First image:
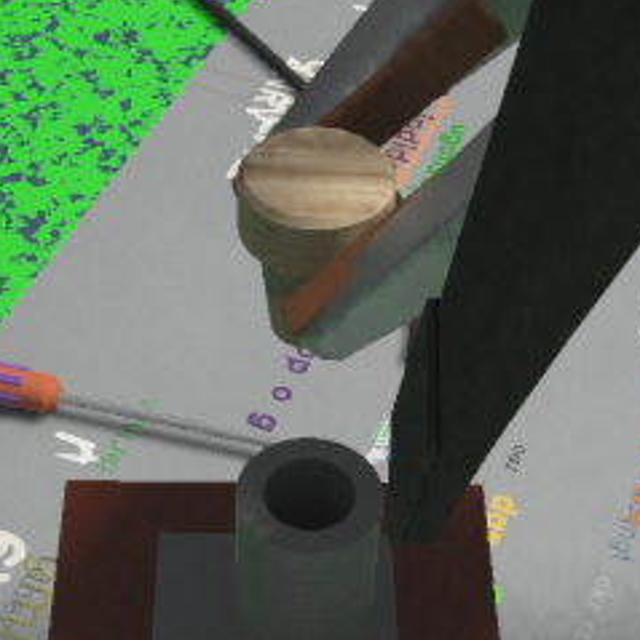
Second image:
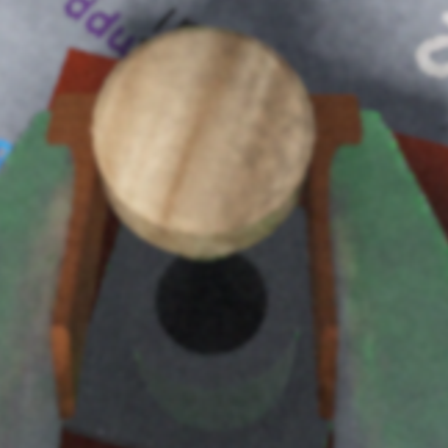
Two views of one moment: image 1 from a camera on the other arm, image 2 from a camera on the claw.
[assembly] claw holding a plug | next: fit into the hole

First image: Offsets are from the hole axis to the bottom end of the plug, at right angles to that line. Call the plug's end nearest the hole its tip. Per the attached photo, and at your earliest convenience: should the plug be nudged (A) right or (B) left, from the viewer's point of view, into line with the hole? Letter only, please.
A
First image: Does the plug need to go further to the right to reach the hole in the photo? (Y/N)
Y
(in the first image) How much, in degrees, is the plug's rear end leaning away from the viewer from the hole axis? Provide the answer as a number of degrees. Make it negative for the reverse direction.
1.4
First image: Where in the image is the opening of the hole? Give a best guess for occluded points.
(309, 493)
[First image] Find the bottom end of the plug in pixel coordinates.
(312, 320)
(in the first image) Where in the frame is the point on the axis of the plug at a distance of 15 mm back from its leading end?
(314, 237)
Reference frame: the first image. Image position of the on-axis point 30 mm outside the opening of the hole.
(315, 367)
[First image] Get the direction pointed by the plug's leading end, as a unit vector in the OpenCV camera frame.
[-0.01, 0.60, 0.80]
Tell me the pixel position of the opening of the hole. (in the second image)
(211, 300)
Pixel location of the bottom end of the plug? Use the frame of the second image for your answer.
(203, 206)
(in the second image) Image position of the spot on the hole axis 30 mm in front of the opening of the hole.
(205, 239)
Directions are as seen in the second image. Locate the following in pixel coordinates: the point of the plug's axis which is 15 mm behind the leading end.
(203, 161)
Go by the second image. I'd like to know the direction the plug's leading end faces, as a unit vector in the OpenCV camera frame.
[-0.03, 0.36, 0.93]
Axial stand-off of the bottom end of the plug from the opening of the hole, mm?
40 mm
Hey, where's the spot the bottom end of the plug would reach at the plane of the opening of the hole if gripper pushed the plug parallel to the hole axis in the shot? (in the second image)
(211, 293)
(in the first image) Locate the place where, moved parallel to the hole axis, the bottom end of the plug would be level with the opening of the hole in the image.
(304, 494)
